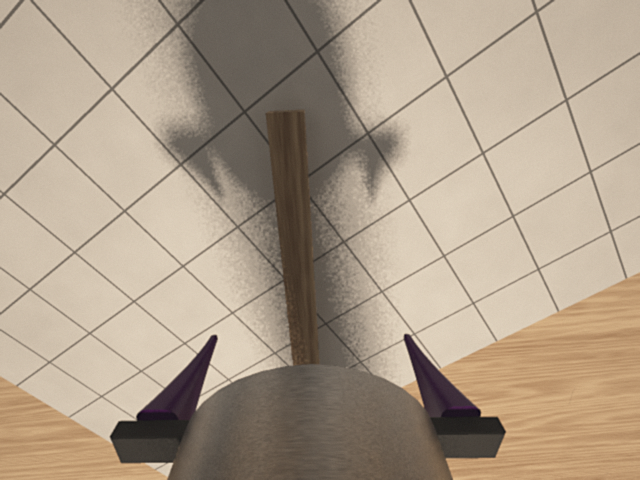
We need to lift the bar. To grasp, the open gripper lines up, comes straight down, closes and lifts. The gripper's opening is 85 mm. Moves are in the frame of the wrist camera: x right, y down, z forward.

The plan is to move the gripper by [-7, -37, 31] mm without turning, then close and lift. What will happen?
The fingers miss it, and close on air.

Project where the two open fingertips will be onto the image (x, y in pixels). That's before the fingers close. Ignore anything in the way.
[223, 252] and [377, 252]

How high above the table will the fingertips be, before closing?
26 mm

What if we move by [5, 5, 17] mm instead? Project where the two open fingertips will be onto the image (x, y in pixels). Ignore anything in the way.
[238, 337] and [404, 336]

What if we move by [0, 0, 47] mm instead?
[242, 313] and [383, 313]

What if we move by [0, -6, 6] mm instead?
[221, 319] and [400, 319]

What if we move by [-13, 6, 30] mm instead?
[212, 330] and [366, 330]
